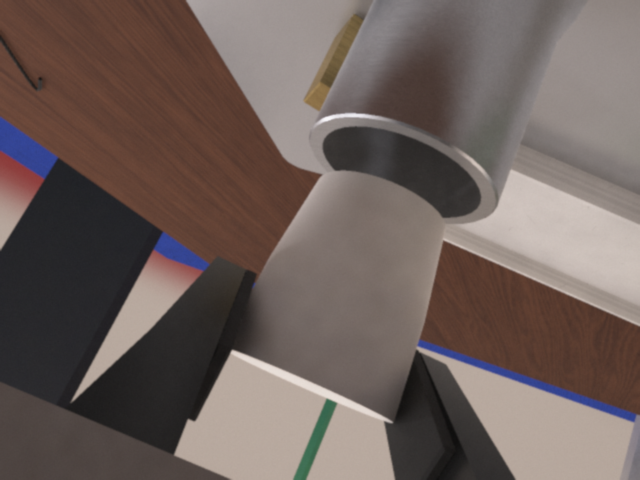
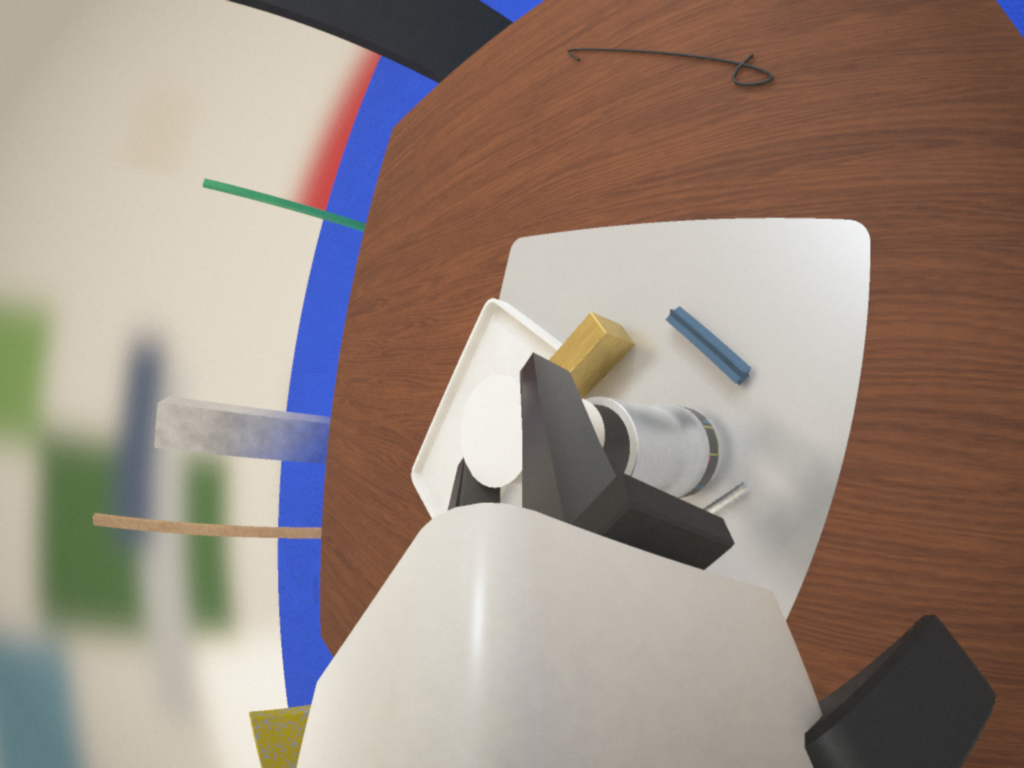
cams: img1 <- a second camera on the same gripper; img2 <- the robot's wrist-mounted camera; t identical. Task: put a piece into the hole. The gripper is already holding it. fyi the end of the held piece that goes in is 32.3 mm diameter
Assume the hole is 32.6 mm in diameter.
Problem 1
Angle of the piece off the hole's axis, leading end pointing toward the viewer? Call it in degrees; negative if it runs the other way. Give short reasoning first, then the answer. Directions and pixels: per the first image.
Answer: Leading end at (380, 208)
30 mm back along its center line: (323, 344)
If it were straight, that would be at (321, 344)
The difference has a component of 0.3 px toward the viewer
At about 0.53 px/mm, that's 0.3 / 0.53 = 0.6 mm
Its tail end leans asin(0.6 / 30) = 1° that way, so its leading end points away from the viewer
So: -1
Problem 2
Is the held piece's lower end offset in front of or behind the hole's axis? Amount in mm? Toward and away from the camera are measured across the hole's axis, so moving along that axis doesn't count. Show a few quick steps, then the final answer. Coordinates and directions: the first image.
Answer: The first image: leading end at (380, 208), hole at (398, 176)
The second image: leading end at (574, 436), hole at (592, 448)
Let g be the gap along the axis, d the offset away from the first image's camera, and s the offset to the right in the first image
s ≈ -0.9 mm
In the first image it looks 7.3 mm out along the axis: 0.91 g + 0.41 d = 7.3
In the second image it looks -4.3 mm across the axis (down is positive): -0.53 d + 0.85 s = -4.3
Solving: g = 5.0 mm, d = 6.7 mm
So: Behind, 6.7 mm
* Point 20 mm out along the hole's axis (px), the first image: (359, 267)
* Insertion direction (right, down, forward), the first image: [0.40, -0.88, 0.26]
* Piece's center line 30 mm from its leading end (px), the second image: (513, 432)
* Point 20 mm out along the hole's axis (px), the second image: (556, 446)
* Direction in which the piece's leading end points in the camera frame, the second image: [0.75, 0.11, 0.66]
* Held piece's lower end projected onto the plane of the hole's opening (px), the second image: (582, 436)
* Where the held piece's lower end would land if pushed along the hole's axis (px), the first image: (389, 186)
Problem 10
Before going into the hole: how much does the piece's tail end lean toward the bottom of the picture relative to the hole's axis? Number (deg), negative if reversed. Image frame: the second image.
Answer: 1
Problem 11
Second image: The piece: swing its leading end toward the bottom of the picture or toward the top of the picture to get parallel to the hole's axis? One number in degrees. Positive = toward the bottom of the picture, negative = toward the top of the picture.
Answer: 1
